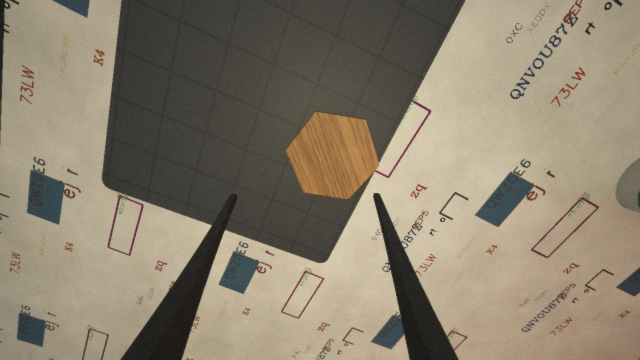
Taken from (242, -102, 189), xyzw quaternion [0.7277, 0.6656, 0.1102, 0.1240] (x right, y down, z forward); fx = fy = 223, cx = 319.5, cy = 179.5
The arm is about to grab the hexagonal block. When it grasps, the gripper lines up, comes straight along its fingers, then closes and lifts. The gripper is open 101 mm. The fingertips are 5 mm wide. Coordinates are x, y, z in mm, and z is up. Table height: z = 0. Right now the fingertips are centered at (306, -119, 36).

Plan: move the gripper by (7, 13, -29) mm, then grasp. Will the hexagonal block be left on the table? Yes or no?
Yes

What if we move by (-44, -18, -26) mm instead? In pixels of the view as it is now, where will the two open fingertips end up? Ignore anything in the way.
(214, 133) and (342, 132)

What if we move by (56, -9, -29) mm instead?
(250, 238) and (357, 238)

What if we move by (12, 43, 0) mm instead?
(296, 205) and (431, 204)

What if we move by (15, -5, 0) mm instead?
(234, 214) and (366, 213)

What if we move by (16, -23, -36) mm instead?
(229, 198) and (339, 197)

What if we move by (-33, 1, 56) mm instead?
(181, 176) and (402, 174)

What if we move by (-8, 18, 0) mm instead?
(258, 183) and (397, 182)
